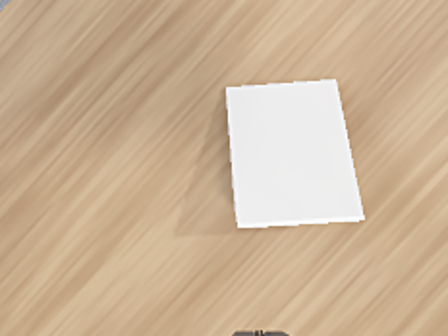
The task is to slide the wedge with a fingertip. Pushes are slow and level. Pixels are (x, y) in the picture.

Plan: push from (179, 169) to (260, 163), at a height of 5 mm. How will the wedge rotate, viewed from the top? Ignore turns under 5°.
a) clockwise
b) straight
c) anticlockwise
b
